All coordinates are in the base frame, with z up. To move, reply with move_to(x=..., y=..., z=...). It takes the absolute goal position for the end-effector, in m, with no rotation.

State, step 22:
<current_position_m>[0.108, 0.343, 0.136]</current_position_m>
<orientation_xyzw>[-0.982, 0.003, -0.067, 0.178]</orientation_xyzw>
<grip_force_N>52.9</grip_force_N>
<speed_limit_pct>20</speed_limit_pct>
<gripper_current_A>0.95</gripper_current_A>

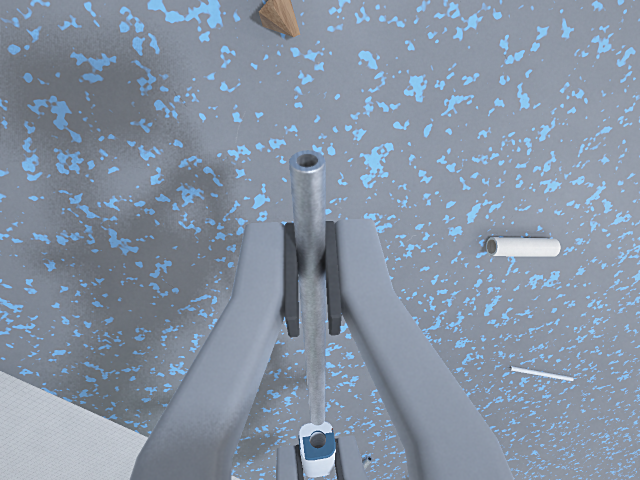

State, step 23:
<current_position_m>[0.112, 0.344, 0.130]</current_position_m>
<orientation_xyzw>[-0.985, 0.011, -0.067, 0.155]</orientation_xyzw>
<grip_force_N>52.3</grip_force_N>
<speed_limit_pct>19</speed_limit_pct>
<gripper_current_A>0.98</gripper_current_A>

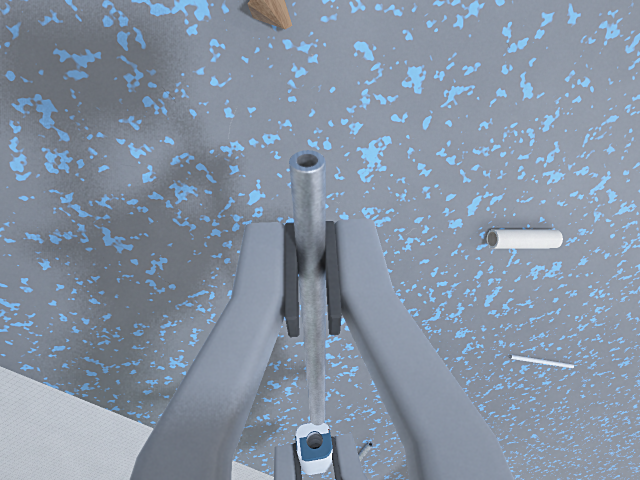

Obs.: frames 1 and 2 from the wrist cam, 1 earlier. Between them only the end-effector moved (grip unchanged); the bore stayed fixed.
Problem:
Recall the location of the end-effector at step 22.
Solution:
[0.108, 0.343, 0.136]
